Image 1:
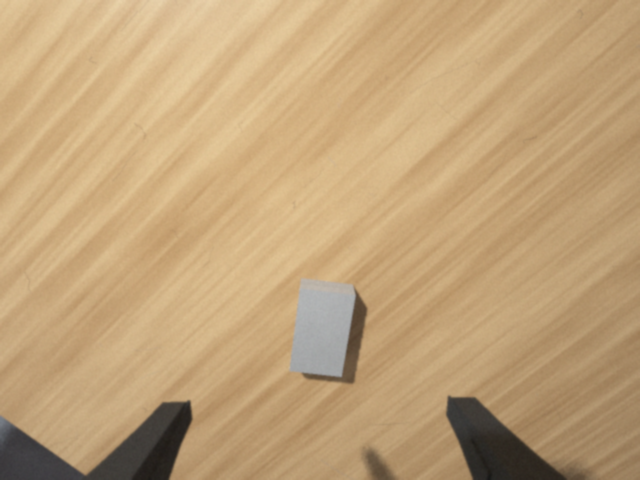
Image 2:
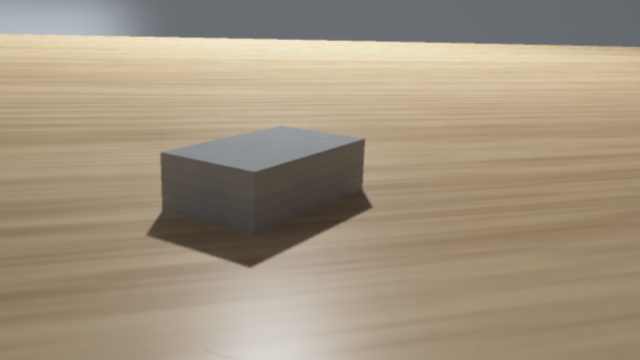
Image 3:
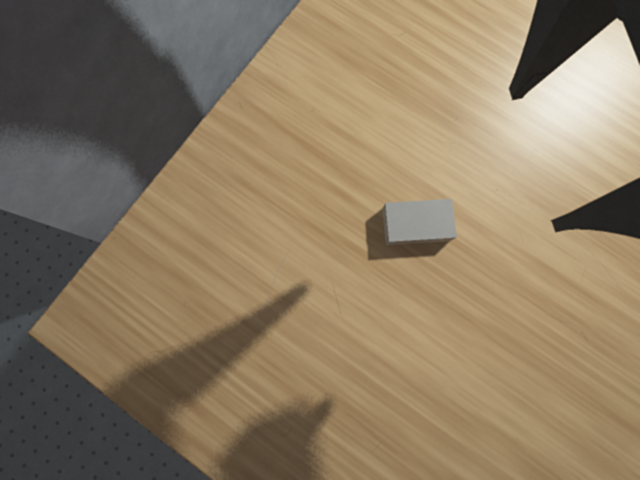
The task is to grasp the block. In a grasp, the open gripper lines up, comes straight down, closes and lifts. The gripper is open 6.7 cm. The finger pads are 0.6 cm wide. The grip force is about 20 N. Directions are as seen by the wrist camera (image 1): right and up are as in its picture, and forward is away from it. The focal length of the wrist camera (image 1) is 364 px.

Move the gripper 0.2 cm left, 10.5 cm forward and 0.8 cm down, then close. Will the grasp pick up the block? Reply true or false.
false

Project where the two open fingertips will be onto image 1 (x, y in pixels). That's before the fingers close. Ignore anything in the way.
[255, 335] and [377, 334]

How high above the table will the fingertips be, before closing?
1.8 cm
